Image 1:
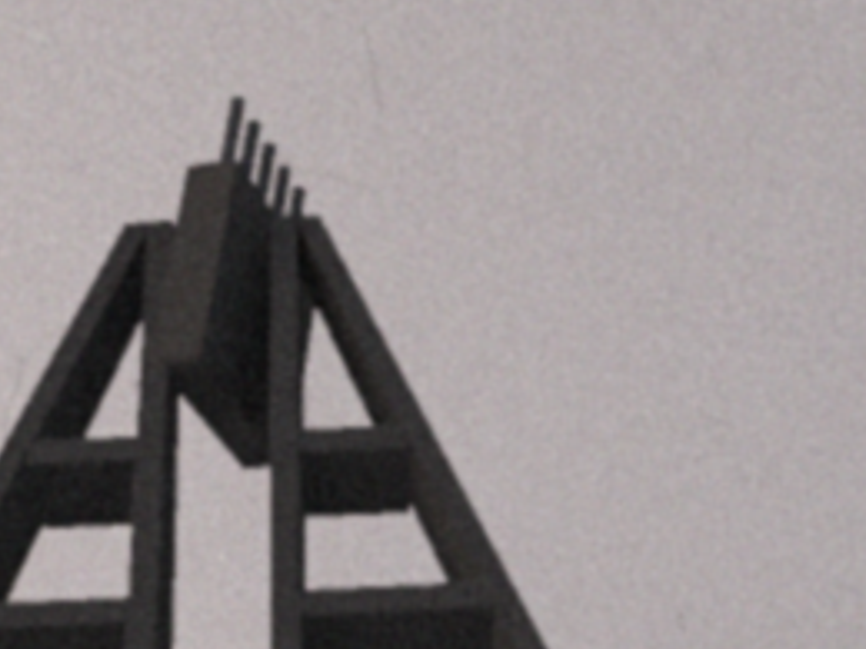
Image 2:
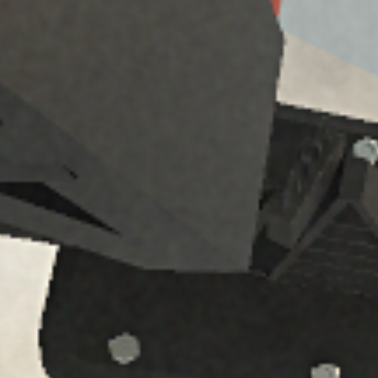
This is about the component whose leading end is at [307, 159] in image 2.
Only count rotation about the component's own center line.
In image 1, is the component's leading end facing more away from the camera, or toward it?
Away
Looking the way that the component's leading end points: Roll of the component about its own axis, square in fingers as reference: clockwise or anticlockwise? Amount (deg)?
20 deg anticlockwise
